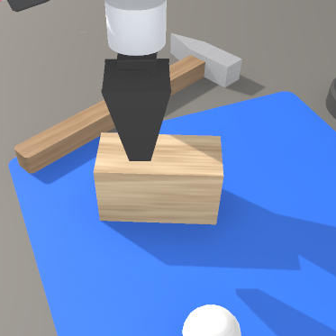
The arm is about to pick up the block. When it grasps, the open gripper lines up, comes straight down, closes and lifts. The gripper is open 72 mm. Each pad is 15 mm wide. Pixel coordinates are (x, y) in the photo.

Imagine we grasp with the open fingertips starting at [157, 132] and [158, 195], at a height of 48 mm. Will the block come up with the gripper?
Yes
